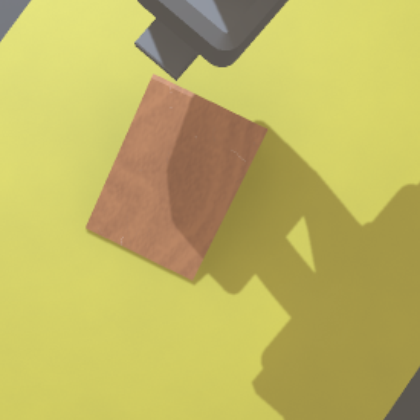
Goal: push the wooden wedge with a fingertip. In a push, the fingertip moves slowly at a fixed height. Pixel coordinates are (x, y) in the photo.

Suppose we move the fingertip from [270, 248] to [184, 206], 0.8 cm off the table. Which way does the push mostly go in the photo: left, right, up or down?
left

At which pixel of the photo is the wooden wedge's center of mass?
[183, 161]

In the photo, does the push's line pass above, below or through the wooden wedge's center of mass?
Below it

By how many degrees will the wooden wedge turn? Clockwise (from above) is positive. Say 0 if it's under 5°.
22
